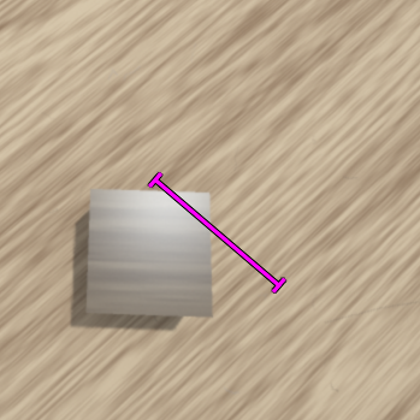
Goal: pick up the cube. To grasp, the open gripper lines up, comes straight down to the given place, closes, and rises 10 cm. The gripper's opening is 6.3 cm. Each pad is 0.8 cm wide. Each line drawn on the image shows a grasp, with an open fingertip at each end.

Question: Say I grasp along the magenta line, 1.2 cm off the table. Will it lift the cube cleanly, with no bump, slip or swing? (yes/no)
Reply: no
